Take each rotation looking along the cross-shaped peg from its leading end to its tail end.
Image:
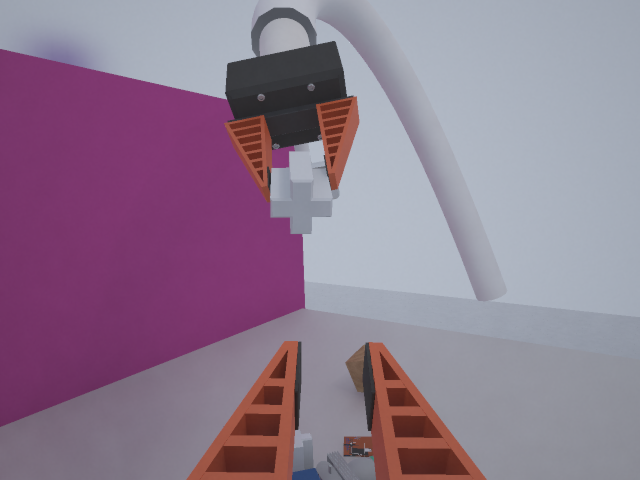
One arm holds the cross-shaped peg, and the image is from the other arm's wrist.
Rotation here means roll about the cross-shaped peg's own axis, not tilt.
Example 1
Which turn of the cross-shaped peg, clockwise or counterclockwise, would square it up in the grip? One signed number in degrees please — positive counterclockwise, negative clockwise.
13
